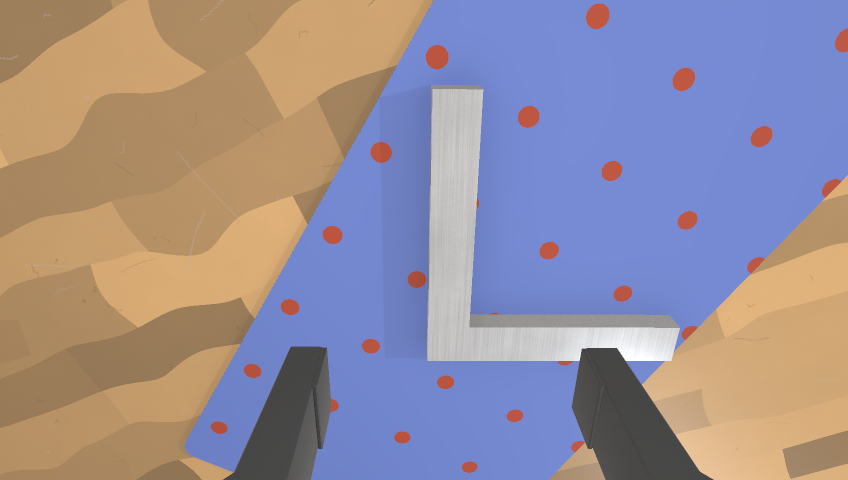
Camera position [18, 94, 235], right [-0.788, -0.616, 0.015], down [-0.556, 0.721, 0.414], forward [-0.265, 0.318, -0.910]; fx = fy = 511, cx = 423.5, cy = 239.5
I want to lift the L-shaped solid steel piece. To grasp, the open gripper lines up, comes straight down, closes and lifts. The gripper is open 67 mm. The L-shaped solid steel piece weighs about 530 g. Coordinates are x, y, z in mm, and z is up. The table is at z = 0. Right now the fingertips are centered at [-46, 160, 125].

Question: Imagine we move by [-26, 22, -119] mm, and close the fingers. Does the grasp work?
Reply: Yes
